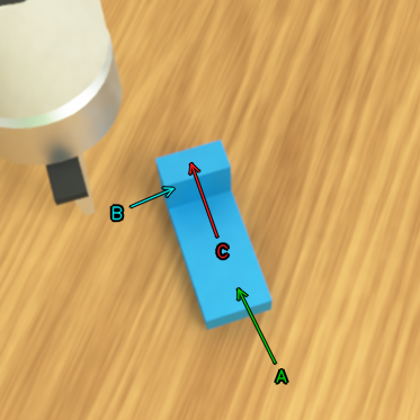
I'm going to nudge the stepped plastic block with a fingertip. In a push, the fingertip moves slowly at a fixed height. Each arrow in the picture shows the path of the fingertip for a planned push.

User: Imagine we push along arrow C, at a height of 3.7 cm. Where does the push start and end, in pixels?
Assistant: From (217, 236) to (191, 164)

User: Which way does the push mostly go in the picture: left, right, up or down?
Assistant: up

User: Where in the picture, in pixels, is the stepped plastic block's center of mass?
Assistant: (209, 226)

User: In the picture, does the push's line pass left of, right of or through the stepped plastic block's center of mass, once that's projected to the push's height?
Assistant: Through it

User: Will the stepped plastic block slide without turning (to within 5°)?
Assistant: Yes
